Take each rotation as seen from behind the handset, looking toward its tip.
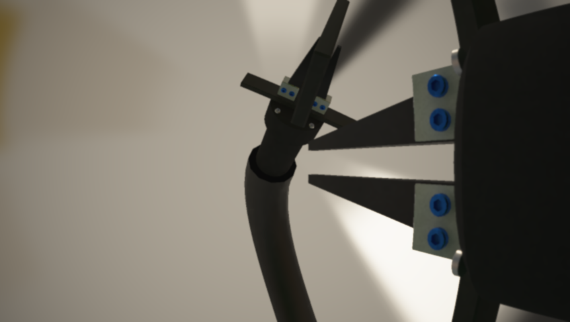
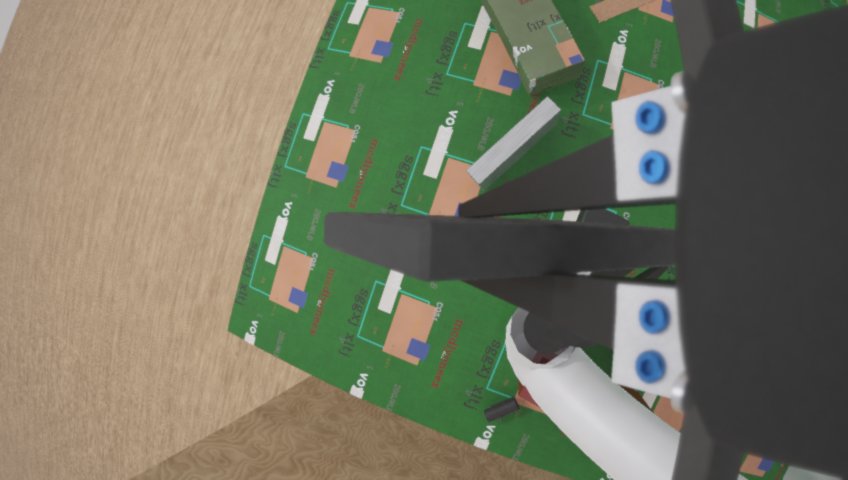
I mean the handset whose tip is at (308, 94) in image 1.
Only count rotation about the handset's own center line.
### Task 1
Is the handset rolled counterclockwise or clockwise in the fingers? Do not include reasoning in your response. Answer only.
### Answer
clockwise

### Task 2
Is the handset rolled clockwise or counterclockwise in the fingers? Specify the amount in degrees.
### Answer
clockwise, 5°
